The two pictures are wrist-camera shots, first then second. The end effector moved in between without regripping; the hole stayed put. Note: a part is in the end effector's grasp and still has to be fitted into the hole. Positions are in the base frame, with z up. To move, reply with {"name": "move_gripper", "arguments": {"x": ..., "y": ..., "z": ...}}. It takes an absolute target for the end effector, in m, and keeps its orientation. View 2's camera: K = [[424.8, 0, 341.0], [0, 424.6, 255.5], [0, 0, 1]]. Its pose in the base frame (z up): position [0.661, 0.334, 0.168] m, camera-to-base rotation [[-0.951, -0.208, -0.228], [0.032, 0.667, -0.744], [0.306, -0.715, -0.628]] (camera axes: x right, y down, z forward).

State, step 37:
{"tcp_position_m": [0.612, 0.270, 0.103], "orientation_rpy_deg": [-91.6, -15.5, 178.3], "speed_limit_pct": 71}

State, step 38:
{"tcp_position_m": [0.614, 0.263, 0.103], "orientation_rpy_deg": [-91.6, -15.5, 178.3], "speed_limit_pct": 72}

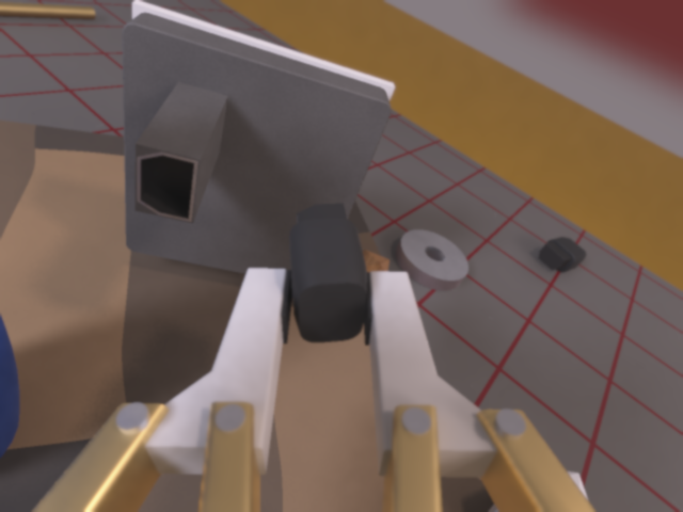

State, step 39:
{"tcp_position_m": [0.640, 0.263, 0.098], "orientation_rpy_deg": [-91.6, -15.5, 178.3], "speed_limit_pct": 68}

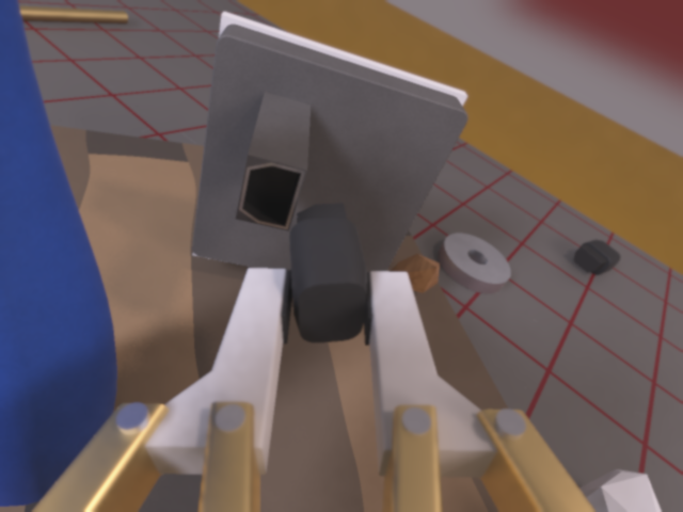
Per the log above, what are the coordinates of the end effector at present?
[0.640, 0.263, 0.098]
